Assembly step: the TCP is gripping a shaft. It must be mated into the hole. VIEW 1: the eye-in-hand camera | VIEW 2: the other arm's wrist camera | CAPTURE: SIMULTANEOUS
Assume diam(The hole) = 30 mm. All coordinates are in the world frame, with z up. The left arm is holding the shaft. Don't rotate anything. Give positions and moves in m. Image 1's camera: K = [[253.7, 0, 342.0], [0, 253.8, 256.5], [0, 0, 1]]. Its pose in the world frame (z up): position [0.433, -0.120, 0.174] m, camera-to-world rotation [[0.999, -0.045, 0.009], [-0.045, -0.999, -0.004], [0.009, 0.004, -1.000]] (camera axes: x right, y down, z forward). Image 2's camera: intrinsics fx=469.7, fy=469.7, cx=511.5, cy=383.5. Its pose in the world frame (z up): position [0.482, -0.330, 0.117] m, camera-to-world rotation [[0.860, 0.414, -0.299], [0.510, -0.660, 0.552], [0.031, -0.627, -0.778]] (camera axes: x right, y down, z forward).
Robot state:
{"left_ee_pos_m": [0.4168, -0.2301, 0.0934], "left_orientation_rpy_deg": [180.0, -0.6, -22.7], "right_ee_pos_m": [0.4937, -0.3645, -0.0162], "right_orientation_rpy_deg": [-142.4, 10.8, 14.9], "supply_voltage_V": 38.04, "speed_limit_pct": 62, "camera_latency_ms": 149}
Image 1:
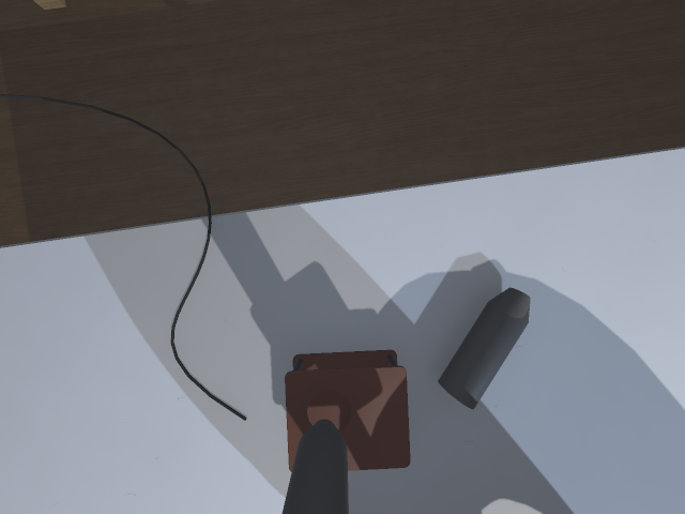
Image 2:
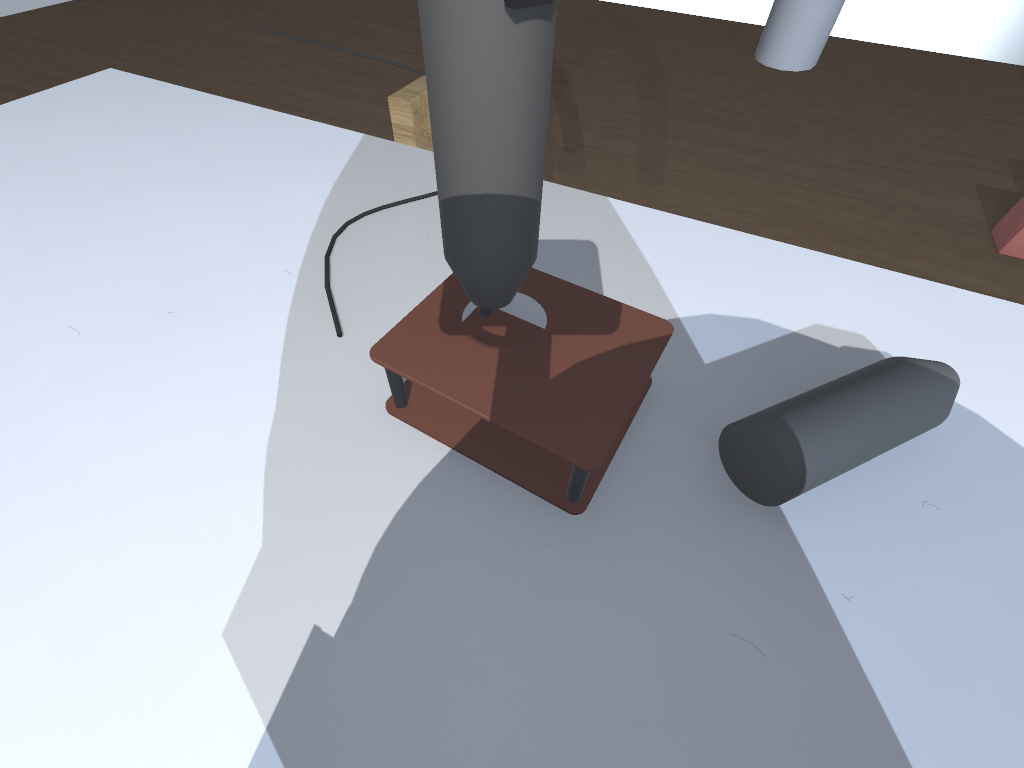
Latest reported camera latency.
149 ms

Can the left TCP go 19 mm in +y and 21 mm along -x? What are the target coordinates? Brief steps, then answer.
Now at [0.4168, -0.2301, 0.0934]
Move by [-0.0210, 0.0190, 0.0000]
x: 0.4168 - 0.0210 = 0.3958
y: -0.2301 + 0.0190 = -0.2111
z: 0.0934 + 0.0000 = 0.0934
Answer: [0.3958, -0.2111, 0.0934]
